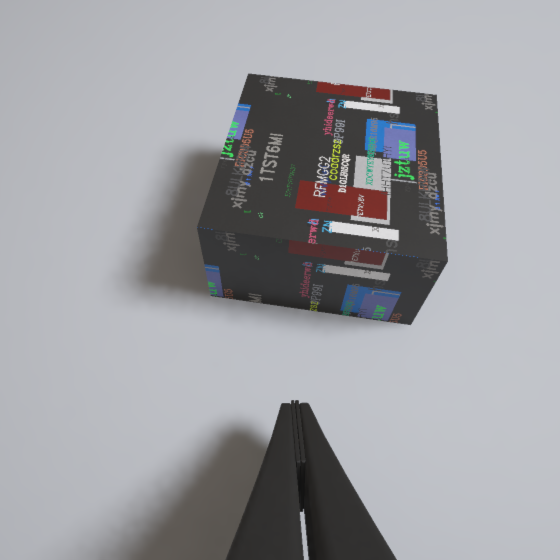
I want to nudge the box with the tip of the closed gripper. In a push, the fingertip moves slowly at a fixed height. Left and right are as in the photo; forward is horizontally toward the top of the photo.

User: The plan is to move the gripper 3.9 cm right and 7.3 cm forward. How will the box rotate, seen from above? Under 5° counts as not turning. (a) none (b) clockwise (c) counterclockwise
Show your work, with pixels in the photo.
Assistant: The push goes from [294, 422] to [390, 237].
In the photo, it goes mostly up.
The center of mass is at [325, 193]. Projected to the push's height, it's at [324, 202].
The push's line passes right of the center of mass.
Pushing up, right of the center of mass, turns it counterclockwise.
Answer: c

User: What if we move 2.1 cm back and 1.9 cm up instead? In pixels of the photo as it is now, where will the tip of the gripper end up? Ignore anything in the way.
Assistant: [299, 486]

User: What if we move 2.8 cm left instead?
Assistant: [201, 421]
